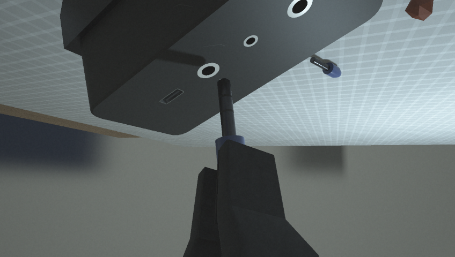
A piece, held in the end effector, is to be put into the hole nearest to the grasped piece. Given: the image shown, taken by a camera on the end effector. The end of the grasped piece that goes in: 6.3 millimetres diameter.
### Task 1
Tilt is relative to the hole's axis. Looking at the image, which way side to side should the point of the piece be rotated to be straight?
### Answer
Left

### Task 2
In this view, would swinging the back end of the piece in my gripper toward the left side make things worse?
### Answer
Yes

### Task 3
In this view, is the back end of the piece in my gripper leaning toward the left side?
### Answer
Yes

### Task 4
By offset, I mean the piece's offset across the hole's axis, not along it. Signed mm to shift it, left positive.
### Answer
5.1 mm

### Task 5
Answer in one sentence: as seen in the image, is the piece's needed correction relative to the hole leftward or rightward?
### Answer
Its needed correction is leftward.

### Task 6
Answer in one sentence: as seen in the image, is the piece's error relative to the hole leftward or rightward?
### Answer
Its error is rightward.
